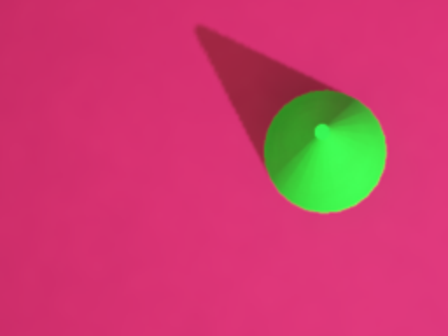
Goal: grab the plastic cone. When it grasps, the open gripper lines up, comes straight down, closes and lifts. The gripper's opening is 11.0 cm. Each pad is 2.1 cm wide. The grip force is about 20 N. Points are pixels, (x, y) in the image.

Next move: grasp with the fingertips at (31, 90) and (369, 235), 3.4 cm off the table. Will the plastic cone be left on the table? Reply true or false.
true
